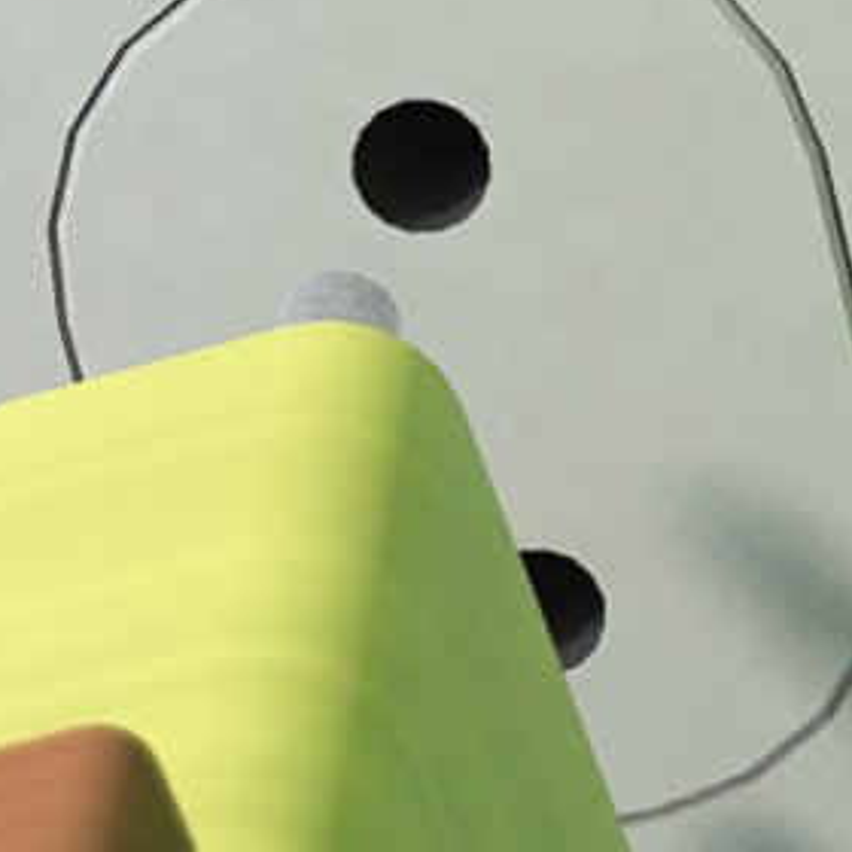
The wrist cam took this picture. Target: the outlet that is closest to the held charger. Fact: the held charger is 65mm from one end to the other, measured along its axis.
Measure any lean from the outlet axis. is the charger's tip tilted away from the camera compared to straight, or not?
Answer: no

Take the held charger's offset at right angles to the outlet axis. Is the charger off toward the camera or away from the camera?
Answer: away from the camera

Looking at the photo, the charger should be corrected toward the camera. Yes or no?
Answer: Yes

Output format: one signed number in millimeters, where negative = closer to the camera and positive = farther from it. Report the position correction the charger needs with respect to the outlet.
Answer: -2.8

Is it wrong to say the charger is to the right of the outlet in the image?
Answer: Yes

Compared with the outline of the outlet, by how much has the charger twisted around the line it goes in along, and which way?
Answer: Anticlockwise, 3.3°.

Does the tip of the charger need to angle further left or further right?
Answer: Further right
